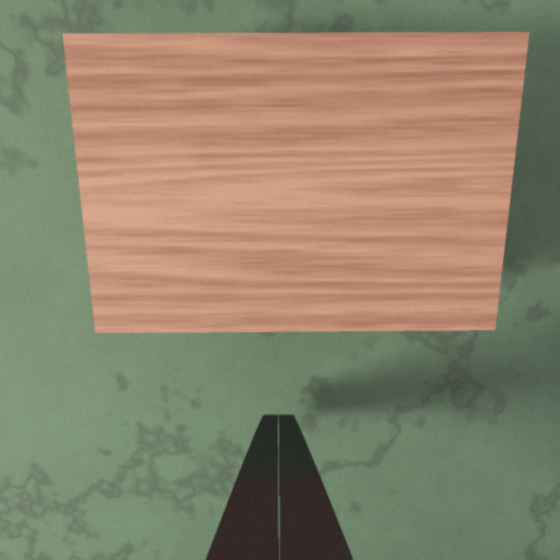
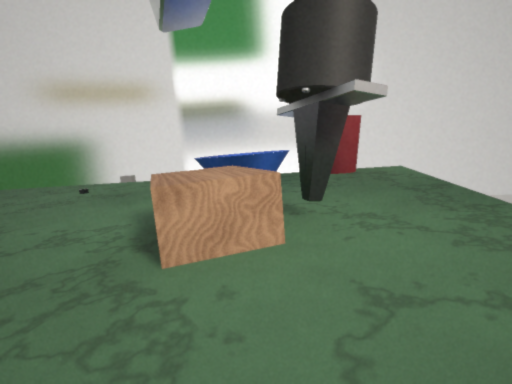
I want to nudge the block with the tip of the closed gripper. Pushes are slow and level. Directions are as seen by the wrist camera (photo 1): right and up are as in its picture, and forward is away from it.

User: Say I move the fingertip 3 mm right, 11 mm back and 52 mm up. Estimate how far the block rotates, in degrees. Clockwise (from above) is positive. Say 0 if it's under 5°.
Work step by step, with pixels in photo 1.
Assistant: The push goes from [278, 425] to [289, 259].
In photo 1, it goes mostly up.
The center of mass is at [292, 193].
The push's line passes through the center of mass.
Pushing up, through the center of mass, slides it with almost no turn.
Answer: 0

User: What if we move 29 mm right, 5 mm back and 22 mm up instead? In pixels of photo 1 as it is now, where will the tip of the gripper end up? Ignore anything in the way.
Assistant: [375, 358]
